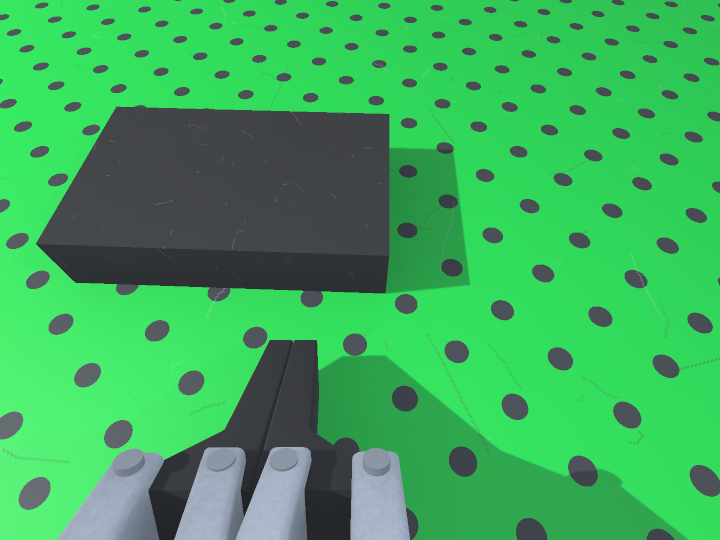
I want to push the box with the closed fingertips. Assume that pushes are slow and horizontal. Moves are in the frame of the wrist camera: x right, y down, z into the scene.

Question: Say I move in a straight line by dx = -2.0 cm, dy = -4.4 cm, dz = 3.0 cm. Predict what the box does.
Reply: It slides along with almost no turn.

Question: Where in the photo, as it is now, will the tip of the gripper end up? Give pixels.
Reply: [249, 217]

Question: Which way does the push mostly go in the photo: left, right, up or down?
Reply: up

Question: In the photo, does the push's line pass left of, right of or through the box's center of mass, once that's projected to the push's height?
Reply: Through it

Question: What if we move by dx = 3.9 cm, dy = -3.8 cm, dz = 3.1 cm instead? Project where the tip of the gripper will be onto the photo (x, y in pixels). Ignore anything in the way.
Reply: [422, 235]

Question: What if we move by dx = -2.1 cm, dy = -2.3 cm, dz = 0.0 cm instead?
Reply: [215, 283]
